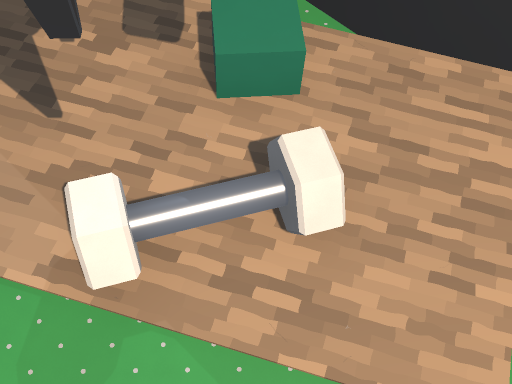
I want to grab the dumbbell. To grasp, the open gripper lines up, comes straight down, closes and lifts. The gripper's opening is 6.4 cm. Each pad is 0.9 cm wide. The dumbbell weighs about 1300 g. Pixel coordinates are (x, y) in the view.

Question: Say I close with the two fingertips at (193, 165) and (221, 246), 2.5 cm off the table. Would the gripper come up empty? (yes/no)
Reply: no
